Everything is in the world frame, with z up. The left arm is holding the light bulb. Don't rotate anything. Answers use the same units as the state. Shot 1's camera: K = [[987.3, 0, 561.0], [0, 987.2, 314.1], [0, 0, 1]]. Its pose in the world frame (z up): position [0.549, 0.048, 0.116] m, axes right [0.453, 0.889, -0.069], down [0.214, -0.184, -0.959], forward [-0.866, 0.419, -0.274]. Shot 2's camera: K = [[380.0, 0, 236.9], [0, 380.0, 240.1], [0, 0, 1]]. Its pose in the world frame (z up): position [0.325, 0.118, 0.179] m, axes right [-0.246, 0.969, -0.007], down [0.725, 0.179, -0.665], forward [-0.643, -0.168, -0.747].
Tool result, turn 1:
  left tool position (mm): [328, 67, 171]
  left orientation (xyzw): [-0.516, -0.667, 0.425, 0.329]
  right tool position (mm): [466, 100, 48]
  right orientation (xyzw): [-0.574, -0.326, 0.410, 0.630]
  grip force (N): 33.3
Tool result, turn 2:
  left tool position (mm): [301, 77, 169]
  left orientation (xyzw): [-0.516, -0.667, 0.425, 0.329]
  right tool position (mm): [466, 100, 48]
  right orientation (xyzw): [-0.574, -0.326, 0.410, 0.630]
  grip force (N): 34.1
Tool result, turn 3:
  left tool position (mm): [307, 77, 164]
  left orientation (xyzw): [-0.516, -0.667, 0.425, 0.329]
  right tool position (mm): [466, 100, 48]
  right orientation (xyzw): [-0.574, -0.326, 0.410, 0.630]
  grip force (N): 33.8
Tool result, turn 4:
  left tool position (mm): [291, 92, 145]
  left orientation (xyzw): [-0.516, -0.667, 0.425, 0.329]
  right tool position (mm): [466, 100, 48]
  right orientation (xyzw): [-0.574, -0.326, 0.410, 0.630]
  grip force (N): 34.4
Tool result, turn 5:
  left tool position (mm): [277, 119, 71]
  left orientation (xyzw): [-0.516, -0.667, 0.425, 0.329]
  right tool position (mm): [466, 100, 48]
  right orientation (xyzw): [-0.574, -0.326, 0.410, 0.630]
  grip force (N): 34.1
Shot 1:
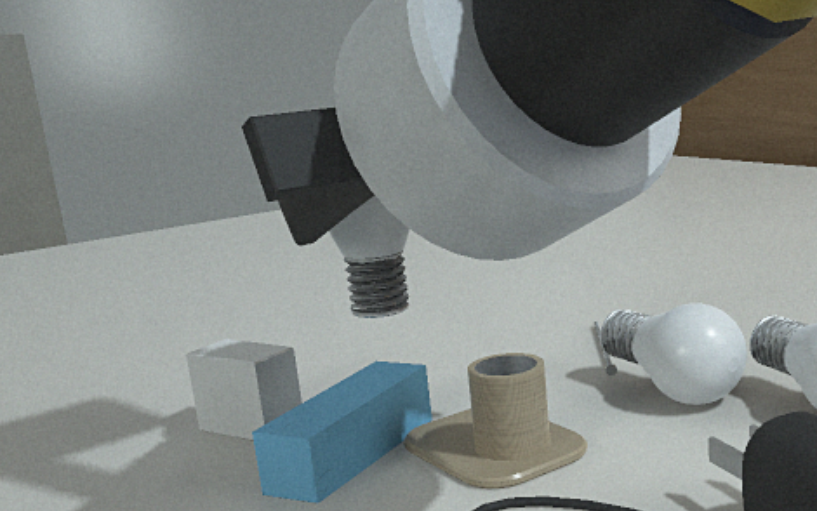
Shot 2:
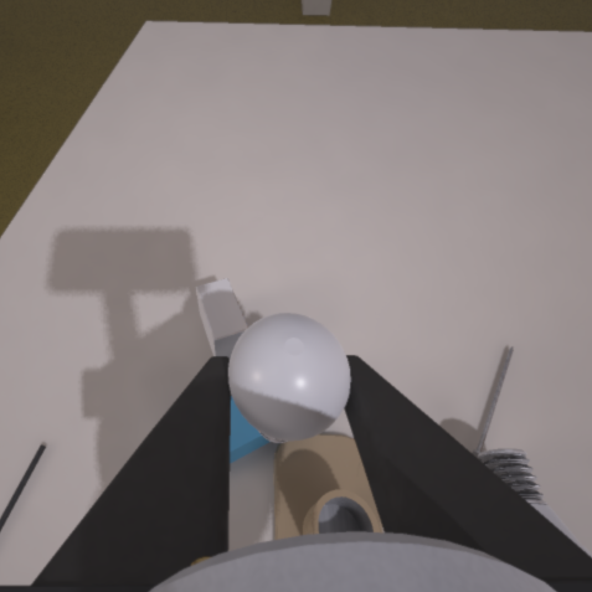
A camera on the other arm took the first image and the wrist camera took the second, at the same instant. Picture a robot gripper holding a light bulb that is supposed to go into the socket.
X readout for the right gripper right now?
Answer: 466
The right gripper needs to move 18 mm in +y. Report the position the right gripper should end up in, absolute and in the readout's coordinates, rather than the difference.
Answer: [466, 118, 48]
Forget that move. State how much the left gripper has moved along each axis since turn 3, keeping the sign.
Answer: [-30, 42, -93]
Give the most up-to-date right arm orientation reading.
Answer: [-0.574, -0.326, 0.410, 0.630]
